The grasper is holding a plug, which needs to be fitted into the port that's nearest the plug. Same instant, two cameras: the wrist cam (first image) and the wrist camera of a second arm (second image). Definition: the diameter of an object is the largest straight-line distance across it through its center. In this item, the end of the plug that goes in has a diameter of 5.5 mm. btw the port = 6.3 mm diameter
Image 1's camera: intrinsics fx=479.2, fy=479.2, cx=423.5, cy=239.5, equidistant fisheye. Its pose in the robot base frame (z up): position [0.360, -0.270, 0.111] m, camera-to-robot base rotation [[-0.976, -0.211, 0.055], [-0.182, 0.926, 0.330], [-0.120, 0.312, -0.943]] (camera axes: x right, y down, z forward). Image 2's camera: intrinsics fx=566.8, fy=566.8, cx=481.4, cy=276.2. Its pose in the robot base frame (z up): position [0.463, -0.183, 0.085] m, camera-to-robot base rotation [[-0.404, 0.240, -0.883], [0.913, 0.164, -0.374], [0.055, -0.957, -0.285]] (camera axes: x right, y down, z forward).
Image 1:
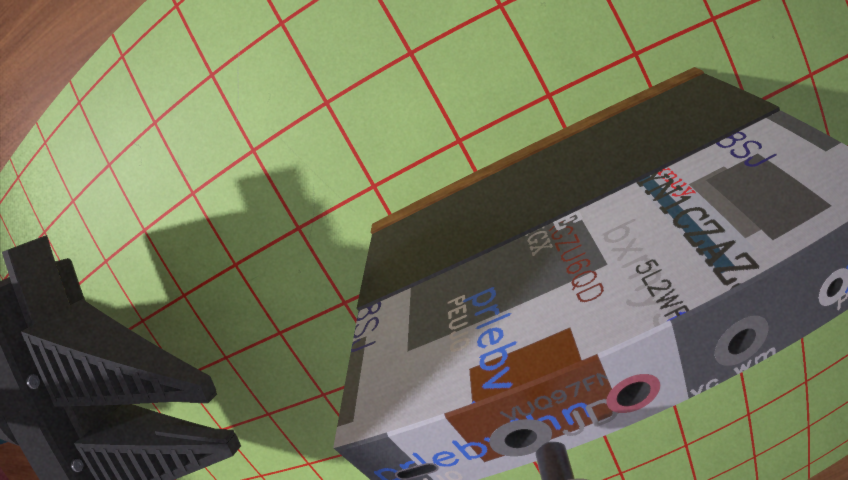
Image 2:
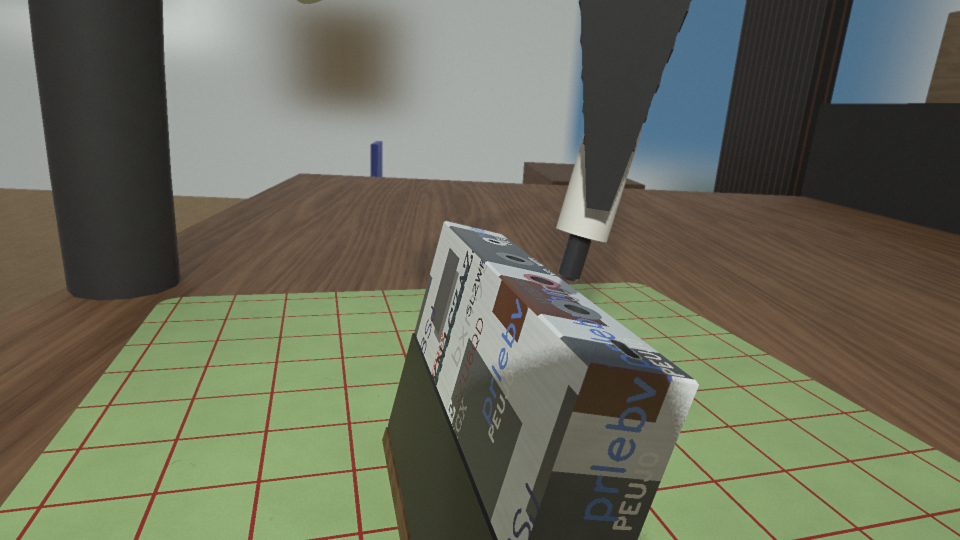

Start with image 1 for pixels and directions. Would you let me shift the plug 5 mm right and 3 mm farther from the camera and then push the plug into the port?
Not yet. That move goes the wrong way. Swing the plug's tail end 2° left, pivoting on its tip. Move the plug 5 mm left and 3 mm farther from the camera. Then guide it straight in.
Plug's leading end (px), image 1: (549, 447)
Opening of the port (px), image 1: (520, 438)
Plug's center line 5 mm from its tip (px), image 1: (555, 470)
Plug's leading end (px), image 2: (567, 278)
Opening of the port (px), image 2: (576, 309)
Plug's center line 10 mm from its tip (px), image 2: (580, 238)
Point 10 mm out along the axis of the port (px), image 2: (590, 269)
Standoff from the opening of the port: 6 mm
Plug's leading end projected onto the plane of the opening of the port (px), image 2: (560, 300)
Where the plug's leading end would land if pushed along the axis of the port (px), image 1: (544, 424)
